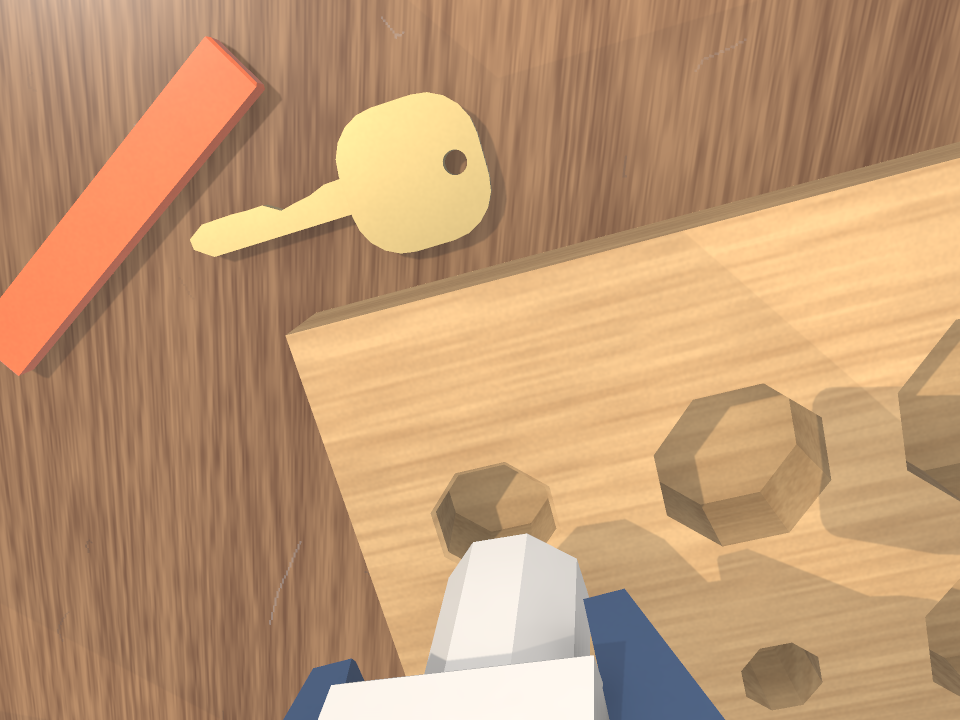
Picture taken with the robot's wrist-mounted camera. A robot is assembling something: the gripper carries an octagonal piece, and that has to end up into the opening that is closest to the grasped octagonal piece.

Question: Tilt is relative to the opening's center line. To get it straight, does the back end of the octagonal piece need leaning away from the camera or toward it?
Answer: Toward the camera

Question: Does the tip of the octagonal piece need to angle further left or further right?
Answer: Further left

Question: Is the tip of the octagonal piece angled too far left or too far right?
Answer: Too far right

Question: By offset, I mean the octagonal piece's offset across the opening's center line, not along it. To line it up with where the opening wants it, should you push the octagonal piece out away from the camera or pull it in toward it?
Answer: Push out

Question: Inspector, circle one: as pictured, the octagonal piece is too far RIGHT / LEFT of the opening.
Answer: Right
